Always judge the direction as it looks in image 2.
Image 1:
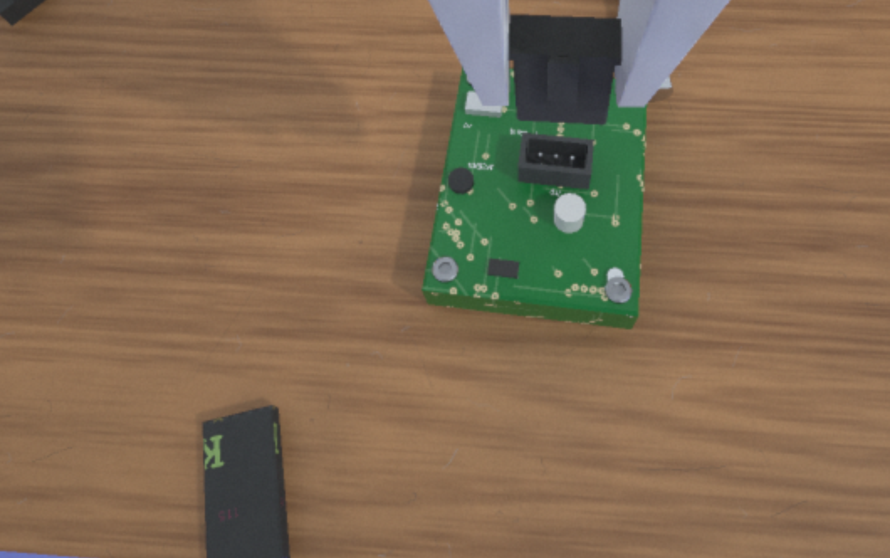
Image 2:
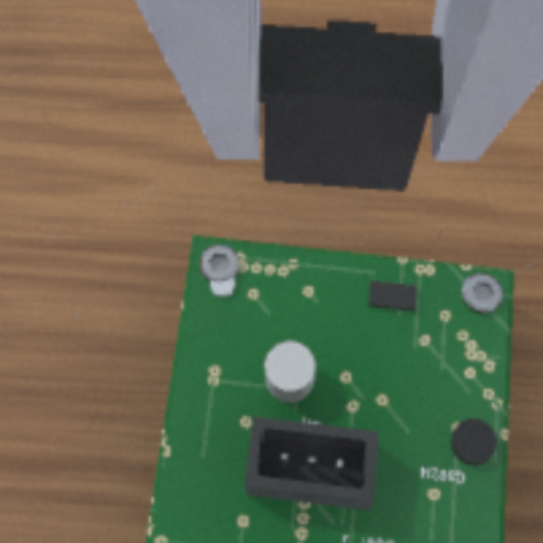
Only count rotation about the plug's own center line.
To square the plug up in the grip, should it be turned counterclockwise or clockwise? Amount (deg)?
counterclockwise, 3°
